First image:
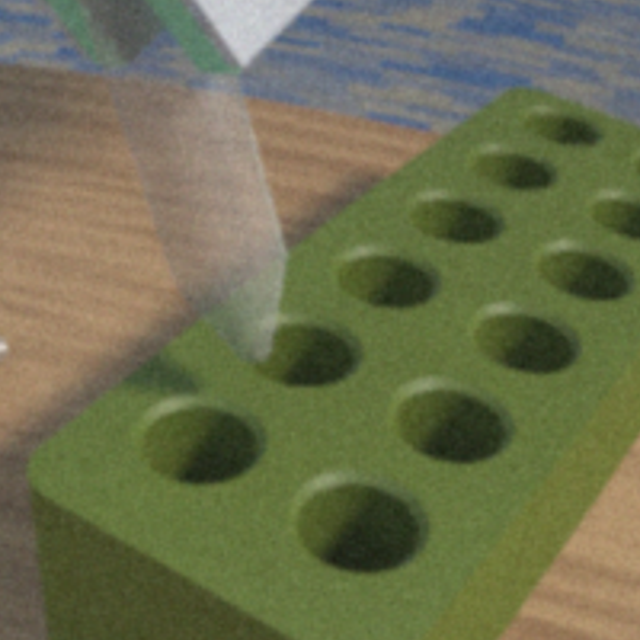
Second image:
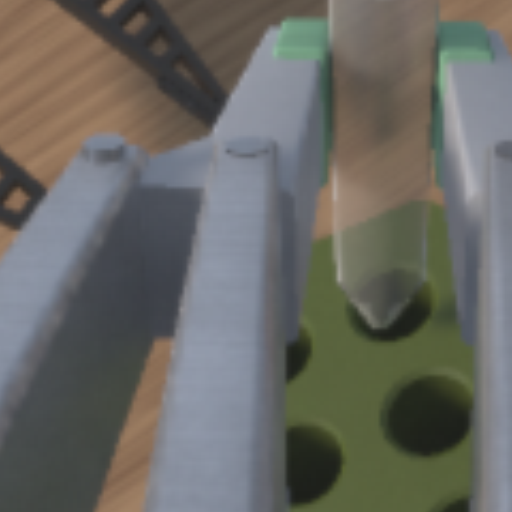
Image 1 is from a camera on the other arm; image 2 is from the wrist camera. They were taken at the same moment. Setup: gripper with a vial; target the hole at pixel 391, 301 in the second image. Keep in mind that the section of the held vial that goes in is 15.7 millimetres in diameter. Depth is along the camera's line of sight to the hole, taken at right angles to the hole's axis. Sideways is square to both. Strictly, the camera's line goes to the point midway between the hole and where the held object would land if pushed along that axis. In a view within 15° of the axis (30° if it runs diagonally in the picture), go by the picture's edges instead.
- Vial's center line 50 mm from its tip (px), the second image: (382, 120)
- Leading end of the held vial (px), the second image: (380, 320)
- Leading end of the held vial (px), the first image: (255, 355)
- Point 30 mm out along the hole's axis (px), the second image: (344, 216)
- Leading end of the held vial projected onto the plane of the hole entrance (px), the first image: (252, 408)
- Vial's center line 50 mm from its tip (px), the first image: (152, 18)
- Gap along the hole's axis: 0.98 cm
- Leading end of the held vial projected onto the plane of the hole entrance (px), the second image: (394, 345)
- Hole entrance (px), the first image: (199, 437)
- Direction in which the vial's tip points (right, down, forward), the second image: [-0.03, 0.76, 0.65]
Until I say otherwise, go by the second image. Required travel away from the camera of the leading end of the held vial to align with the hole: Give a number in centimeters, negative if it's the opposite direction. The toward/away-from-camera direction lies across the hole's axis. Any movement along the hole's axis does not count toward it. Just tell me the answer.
0.94
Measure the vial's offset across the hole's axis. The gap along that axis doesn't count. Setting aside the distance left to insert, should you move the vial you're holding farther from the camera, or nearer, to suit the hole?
Farther
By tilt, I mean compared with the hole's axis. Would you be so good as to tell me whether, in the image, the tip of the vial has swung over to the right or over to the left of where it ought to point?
It has swung 19° over to the left.
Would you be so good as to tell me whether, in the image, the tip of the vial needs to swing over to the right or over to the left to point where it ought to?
It needs to swing 19° over to the right.
